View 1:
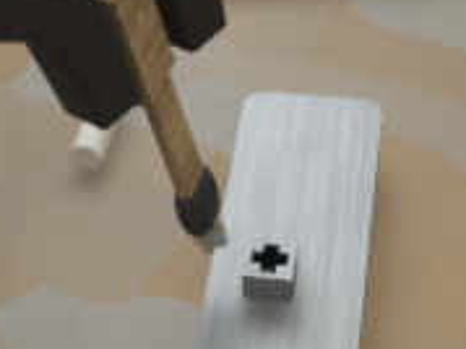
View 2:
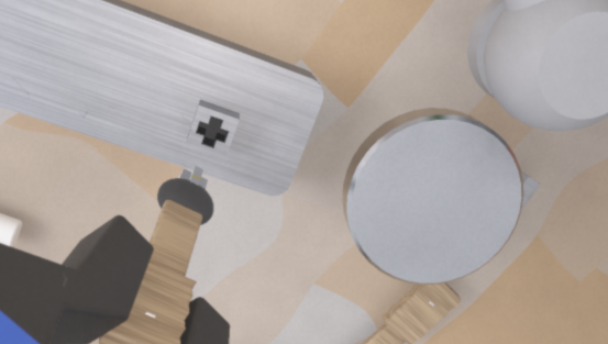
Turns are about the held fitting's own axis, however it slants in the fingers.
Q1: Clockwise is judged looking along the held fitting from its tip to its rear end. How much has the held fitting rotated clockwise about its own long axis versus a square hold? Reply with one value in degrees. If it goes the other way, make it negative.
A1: 25

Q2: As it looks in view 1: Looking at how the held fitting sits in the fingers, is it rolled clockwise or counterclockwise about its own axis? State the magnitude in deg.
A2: 25 degrees counterclockwise
